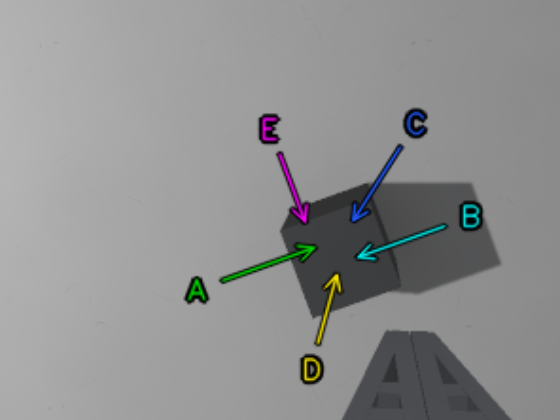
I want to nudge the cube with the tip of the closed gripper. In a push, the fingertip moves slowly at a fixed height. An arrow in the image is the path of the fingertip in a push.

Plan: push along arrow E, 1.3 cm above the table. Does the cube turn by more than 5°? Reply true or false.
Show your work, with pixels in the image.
The push goes from (279, 154) to (304, 221).
In the image, it goes mostly down.
The center of mass is at (341, 246). Projected to the push's height, it's at (342, 241).
The push's line passes left of the center of mass.
Pushing down, left of the center of mass, turns it counterclockwise.
Answer: true
